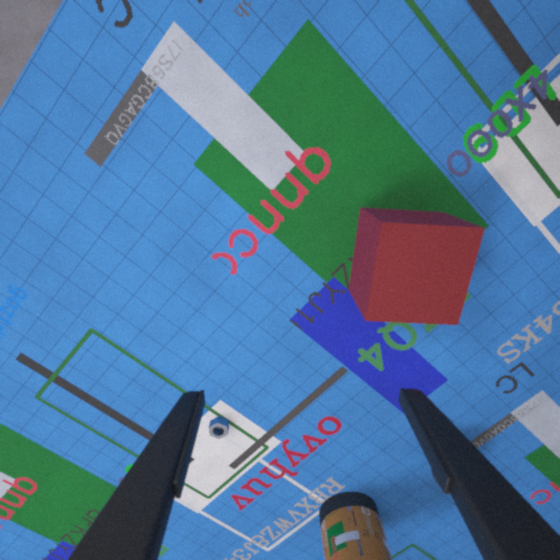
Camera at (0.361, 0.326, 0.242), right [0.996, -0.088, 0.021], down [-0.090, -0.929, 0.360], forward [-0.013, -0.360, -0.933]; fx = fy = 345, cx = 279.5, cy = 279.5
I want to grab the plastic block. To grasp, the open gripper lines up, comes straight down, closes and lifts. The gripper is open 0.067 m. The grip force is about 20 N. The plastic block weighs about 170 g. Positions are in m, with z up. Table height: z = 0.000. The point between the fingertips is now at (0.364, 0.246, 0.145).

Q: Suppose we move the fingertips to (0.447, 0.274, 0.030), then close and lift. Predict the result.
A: It's held firmly, and lifts cleanly.

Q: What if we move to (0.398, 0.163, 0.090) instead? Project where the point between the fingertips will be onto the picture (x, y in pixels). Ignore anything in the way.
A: (363, 441)

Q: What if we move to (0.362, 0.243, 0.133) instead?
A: (296, 379)

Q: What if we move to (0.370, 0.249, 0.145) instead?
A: (319, 384)

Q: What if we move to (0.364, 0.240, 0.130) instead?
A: (300, 381)
